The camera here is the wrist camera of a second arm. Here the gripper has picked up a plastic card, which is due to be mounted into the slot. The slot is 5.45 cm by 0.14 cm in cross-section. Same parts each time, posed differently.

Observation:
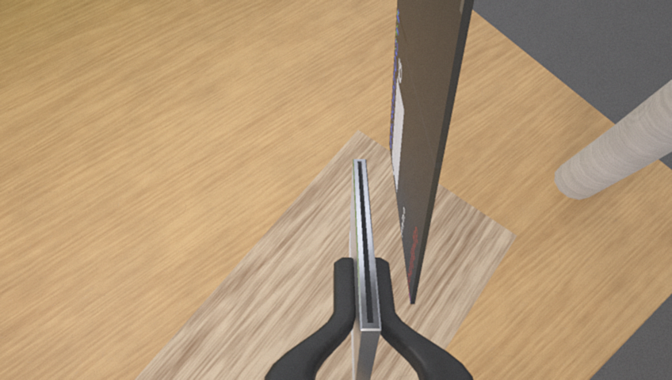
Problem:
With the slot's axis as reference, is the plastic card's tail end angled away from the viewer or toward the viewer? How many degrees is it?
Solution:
Away, 1°

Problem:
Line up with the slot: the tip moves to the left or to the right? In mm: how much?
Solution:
Left, 8.5 mm

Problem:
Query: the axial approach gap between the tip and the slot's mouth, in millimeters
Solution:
7.9 mm

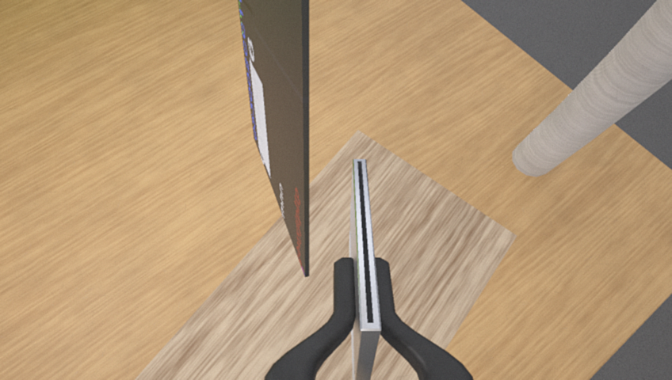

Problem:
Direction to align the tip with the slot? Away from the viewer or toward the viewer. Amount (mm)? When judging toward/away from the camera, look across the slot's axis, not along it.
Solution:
Toward, 1.8 mm

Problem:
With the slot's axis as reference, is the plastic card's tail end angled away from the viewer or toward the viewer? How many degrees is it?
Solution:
Away, 6°

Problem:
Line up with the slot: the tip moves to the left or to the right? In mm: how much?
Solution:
Right, 22.6 mm

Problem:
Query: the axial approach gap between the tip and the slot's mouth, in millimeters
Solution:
12.8 mm
